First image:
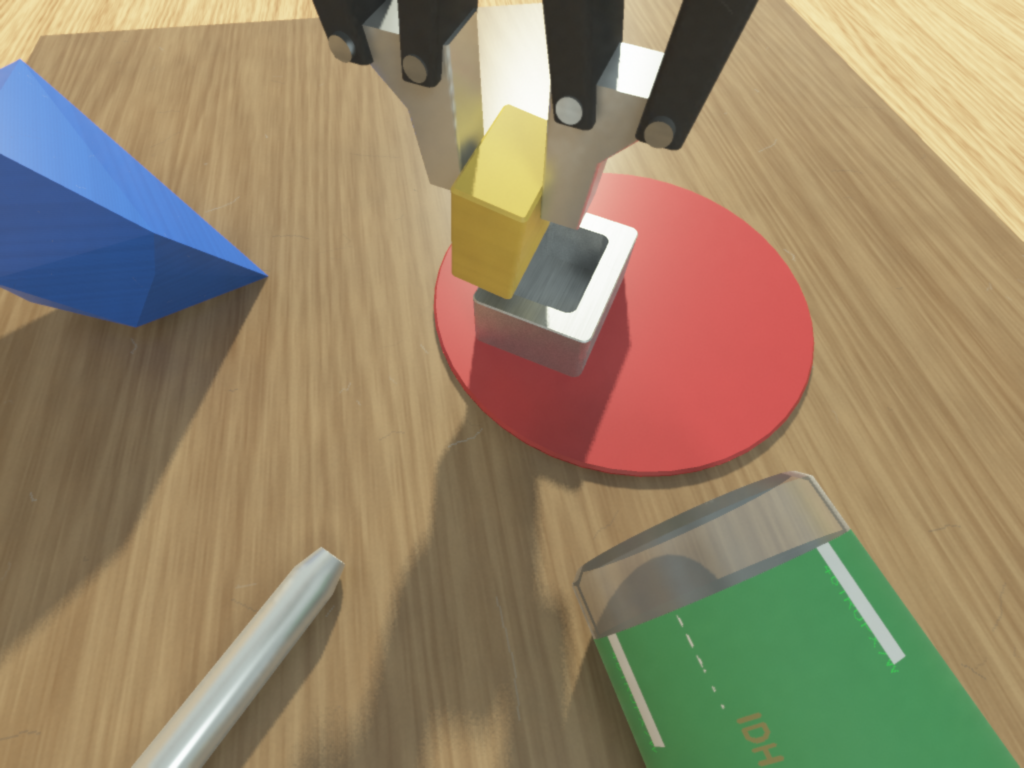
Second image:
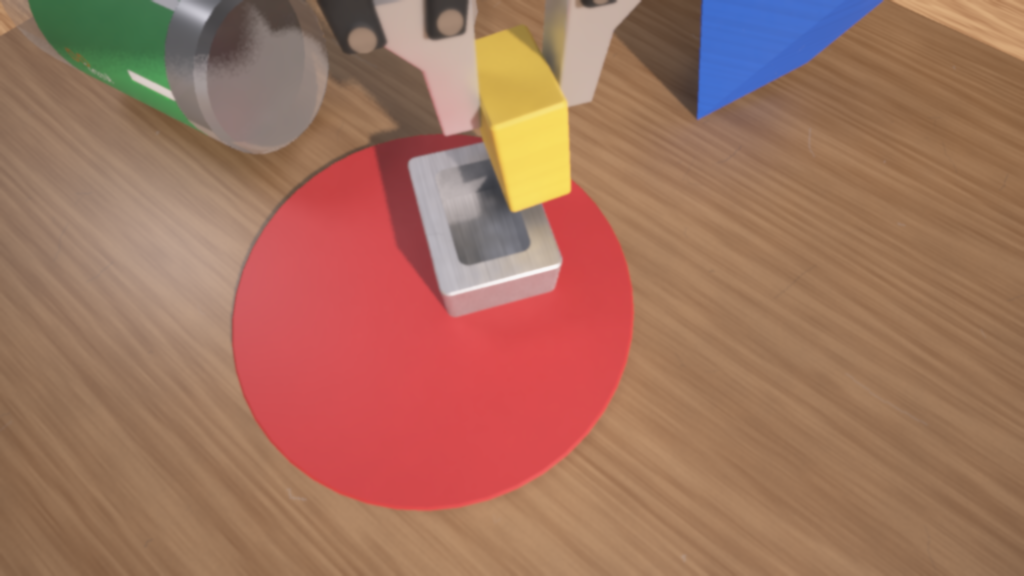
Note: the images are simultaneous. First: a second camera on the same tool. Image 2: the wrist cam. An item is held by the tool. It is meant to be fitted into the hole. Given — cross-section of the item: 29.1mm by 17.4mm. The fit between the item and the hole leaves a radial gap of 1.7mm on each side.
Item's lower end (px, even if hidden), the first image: [502, 248]
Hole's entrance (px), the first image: [559, 262]
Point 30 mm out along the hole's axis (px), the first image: [574, 170]
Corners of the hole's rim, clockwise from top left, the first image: [547, 215], [611, 237], [573, 316], [503, 290]
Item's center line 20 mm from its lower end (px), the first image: [509, 195]
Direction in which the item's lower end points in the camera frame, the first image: [-0.11, 0.36, 0.93]
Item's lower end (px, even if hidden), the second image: [524, 164]
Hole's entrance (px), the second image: [481, 209]
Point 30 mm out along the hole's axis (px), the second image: [476, 137]
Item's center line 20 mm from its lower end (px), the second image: [515, 110]
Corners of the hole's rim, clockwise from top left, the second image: [433, 171], [501, 156], [533, 249], [460, 267]
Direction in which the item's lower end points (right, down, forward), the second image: [0.14, 0.42, 0.89]
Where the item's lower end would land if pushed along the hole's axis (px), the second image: [524, 176]
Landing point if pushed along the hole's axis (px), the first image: [501, 262]

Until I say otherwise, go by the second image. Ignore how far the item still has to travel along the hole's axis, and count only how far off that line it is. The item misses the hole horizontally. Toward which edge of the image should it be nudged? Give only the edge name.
left

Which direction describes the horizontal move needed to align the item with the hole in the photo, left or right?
Left

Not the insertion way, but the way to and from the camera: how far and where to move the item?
11.1 mm closer to the camera

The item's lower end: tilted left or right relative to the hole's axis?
Right

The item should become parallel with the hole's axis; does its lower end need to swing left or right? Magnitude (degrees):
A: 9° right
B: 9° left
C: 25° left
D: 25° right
B

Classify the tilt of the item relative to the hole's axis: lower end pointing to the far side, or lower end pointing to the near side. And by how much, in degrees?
Near side, 3°

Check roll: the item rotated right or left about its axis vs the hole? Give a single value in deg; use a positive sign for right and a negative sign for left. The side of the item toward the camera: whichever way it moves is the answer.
+1

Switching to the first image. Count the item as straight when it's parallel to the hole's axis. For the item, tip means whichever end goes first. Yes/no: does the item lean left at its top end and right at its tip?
no

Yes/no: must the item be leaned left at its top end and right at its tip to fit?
yes
